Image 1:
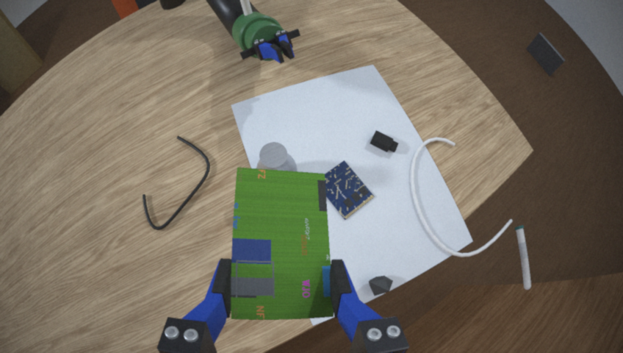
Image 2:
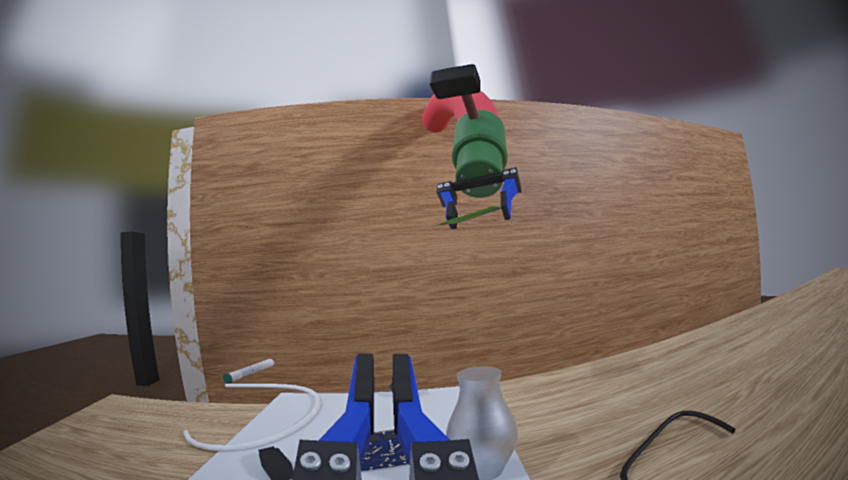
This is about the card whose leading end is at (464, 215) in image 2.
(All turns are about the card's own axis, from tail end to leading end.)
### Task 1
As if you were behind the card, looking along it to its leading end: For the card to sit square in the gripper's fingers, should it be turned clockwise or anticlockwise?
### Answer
anticlockwise

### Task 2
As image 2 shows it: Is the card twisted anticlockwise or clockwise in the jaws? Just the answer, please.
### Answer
anticlockwise

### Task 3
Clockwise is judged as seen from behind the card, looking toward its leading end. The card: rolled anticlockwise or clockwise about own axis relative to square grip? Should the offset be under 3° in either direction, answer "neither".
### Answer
clockwise
